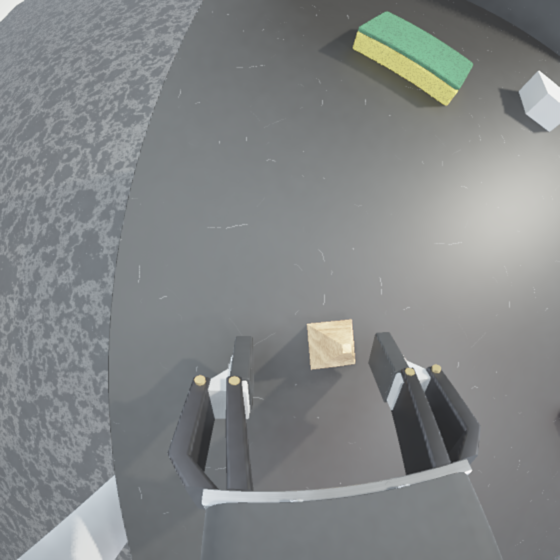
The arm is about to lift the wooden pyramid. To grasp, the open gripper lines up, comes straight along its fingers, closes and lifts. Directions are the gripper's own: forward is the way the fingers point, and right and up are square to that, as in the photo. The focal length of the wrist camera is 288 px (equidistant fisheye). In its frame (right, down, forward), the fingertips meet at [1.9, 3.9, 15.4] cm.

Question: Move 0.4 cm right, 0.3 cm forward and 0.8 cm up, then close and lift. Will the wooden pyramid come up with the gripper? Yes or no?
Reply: Yes
